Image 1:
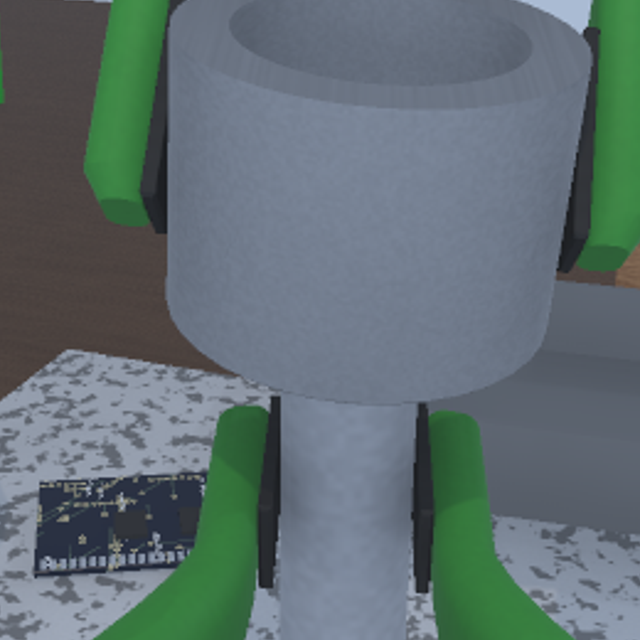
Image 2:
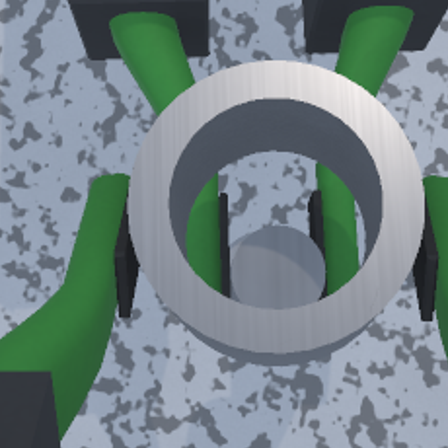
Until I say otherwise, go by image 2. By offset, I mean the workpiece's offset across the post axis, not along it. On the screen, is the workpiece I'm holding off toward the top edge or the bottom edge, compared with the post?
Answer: top

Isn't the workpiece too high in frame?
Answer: Yes

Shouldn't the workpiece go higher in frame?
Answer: No

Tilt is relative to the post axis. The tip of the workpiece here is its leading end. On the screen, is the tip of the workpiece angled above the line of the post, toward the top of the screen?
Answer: No

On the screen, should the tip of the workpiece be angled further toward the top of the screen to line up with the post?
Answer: Yes

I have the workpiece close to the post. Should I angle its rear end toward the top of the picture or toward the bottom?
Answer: Bottom

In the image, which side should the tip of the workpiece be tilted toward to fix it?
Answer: Left
